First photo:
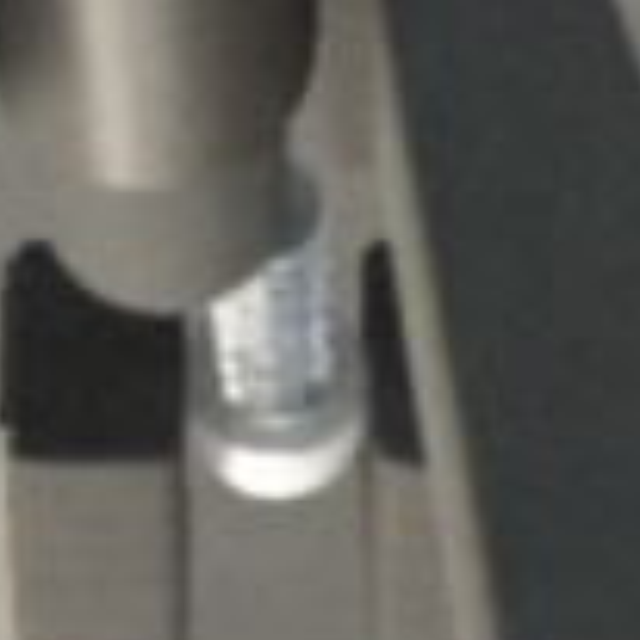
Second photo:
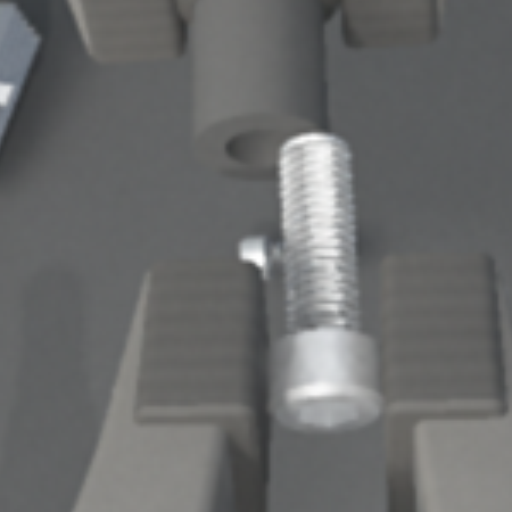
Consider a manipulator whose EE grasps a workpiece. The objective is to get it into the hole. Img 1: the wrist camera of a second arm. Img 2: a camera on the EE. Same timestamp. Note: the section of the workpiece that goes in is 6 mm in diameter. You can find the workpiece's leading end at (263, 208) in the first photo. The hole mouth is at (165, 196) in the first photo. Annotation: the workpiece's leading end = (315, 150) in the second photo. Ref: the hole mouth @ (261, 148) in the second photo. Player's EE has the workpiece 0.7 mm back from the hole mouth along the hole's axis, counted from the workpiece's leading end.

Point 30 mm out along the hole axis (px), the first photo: (191, 455)
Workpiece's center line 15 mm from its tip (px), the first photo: (272, 342)
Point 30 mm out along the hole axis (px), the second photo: (269, 490)
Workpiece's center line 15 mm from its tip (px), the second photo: (322, 313)
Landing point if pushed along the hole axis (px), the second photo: (314, 143)
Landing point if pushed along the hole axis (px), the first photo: (263, 201)

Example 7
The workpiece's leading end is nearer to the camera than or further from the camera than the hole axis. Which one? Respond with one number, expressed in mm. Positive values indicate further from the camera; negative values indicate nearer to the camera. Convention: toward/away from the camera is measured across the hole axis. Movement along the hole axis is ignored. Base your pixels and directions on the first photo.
-0.6

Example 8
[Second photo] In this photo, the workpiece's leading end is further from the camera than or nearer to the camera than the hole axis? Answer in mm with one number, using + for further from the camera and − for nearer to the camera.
-0.5
